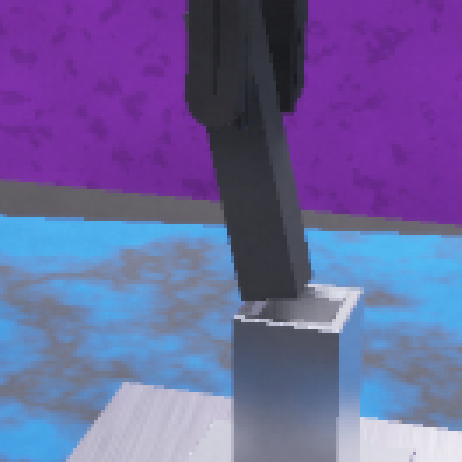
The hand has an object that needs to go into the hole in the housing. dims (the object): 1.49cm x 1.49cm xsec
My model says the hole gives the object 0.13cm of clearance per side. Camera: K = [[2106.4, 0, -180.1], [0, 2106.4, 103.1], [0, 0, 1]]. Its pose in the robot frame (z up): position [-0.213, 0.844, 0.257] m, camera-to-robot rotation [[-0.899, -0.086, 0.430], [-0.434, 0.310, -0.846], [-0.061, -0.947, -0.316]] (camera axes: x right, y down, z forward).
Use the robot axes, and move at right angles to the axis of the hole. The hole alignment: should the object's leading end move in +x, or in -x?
-x
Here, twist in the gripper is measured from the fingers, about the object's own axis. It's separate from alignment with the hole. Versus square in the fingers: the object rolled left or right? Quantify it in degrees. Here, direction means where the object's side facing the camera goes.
Unclear from this view: somewhere between 3° right and 31° right. A closer look or another angle would help.
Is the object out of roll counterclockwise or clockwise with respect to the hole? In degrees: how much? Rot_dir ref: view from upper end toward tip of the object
Unclear from this view: somewhere between 14° clockwise and 14° counterclockwise. I'd look again from closer, or from another side.
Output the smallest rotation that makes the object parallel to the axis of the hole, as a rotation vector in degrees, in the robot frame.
[0, -11, 0]
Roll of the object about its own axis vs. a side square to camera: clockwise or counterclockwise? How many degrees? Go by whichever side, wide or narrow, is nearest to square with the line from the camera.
Unclear from this view: probably between 40° clockwise and 12° clockwise. A closer look or another angle would help.
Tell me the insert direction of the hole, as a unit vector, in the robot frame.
[0.00, 0.00, -1.00]
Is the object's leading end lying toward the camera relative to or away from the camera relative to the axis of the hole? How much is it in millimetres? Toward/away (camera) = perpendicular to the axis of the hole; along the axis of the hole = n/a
Away, 1.3 mm
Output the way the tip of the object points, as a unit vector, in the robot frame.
[-0.19, 0.00, -0.98]
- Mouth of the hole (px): [299, 302]
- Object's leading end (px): [277, 288]
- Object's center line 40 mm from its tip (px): [248, 141]
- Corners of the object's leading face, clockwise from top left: [257, 278], [313, 275], [298, 298], [241, 301]
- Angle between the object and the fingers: 14°
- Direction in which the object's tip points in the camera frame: [0.23, 0.95, 0.23]
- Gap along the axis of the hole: 3.2 mm
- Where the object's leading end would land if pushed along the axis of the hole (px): [277, 300]
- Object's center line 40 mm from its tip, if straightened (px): [279, 141]
